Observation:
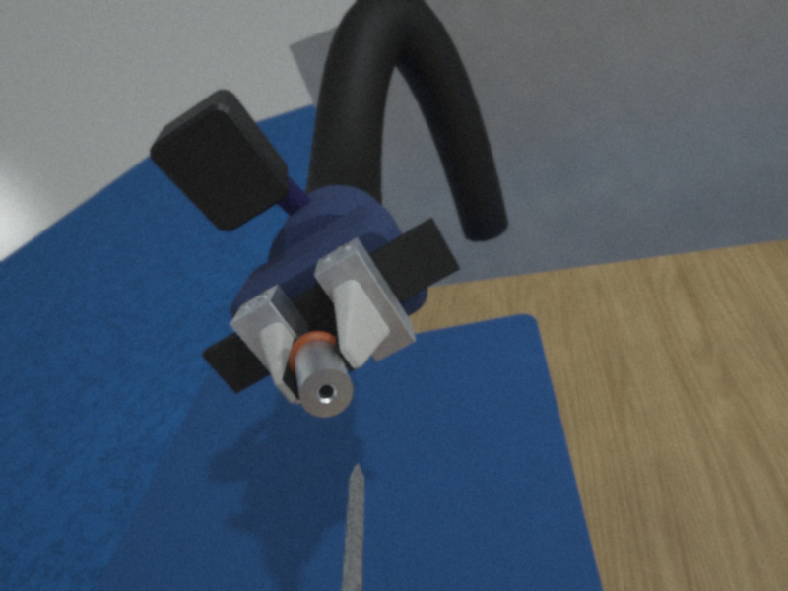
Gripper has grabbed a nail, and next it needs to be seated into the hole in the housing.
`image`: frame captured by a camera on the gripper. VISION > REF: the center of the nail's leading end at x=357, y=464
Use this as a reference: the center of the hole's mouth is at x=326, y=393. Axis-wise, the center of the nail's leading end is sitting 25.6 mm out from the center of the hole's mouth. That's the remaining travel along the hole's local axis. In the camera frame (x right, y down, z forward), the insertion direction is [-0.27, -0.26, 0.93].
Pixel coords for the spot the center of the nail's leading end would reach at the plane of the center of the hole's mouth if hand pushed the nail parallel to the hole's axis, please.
x=339, y=406
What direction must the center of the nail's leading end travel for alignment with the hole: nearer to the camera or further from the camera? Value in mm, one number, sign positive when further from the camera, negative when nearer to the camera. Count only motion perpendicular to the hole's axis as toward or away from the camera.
-5
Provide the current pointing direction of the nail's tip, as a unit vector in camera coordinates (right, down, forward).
[-0.05, -0.28, 0.96]
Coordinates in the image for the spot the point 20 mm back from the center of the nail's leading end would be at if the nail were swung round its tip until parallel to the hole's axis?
x=379, y=533
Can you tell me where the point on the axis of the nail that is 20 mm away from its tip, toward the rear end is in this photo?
x=353, y=537
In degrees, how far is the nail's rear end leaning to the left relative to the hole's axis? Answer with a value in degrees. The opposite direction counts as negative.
13
